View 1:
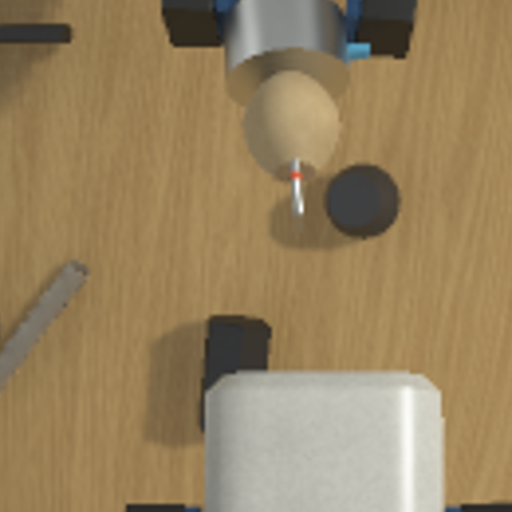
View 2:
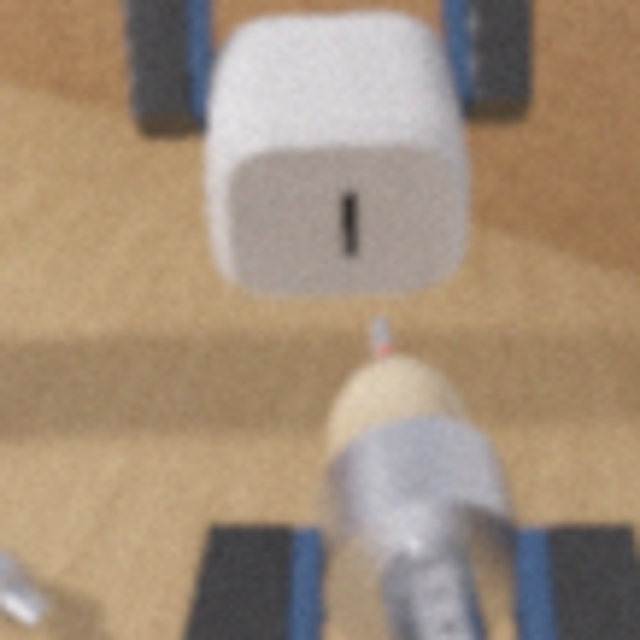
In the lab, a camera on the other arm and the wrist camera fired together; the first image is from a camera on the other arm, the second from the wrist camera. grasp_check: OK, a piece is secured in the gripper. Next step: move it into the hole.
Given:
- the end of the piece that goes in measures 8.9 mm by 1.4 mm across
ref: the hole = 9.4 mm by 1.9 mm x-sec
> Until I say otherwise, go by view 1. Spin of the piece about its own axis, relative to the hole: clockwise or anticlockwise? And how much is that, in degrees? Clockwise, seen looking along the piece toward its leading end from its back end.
0°

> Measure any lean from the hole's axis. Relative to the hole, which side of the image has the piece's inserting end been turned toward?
Right

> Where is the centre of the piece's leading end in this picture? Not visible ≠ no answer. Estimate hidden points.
(298, 223)

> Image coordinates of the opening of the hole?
(314, 382)

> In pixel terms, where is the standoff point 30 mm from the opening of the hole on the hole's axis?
(313, 167)

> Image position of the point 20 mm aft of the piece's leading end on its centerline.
(288, 92)

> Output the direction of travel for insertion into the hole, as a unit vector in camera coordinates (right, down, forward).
[0.00, 1.00, -0.06]

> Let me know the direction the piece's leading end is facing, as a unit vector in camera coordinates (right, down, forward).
[0.07, 0.99, -0.07]

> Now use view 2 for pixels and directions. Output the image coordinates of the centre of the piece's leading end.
(379, 348)

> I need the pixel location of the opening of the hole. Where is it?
(350, 224)

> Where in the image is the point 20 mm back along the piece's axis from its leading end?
(409, 491)

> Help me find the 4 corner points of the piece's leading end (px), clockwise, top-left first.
(373, 317), (386, 316), (386, 378), (374, 379)

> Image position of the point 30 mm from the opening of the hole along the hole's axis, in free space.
(363, 400)

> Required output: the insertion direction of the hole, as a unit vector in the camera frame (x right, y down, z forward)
[-0.05, -0.69, 0.73]

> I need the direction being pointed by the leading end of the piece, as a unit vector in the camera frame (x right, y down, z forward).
[-0.12, -0.69, 0.72]

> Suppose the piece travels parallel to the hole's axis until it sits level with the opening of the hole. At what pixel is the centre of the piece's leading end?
(368, 225)

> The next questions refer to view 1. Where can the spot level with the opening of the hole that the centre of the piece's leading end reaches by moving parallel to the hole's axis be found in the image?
(298, 383)

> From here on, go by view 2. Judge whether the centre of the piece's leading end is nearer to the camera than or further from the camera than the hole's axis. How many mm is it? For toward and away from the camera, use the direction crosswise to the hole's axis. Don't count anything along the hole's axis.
0 mm
